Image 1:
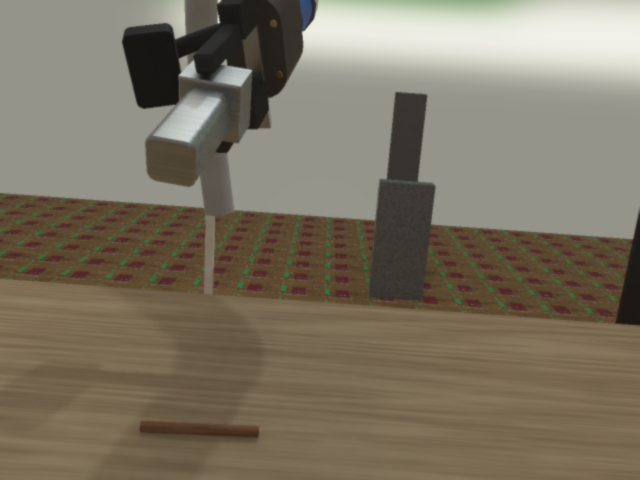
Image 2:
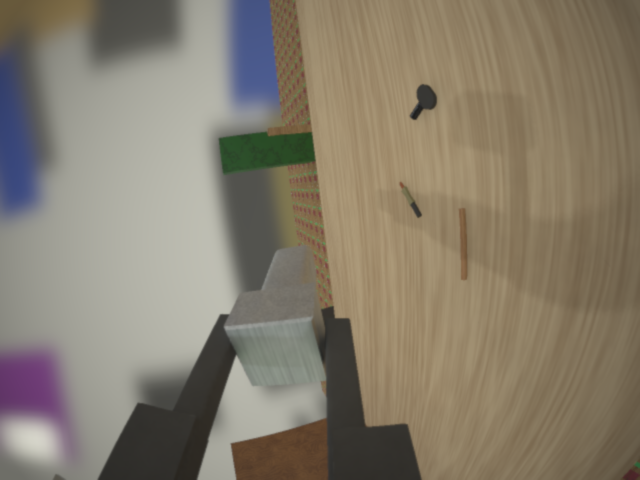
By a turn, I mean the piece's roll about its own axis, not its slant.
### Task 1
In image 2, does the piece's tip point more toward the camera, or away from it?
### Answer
away
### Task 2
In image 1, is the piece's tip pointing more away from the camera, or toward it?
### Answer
toward
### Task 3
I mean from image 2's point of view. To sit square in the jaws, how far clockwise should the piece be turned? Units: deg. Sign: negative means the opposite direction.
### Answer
+11
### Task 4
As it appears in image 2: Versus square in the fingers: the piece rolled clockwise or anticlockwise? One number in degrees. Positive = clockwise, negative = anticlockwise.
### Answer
-11
